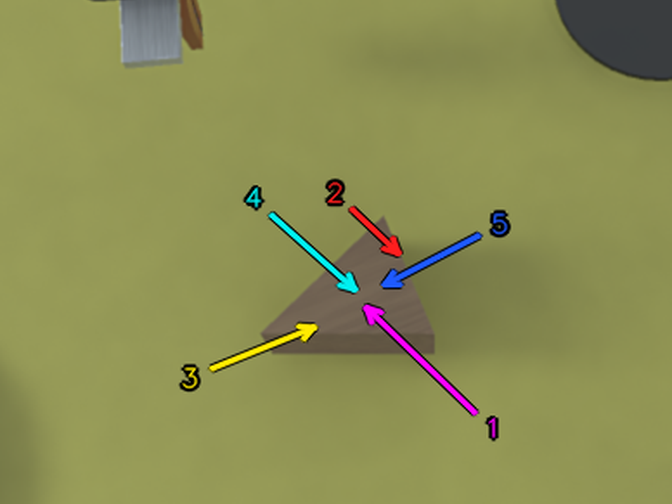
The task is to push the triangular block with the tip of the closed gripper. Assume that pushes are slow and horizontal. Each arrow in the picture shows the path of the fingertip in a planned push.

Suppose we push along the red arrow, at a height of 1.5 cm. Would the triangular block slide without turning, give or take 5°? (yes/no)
no
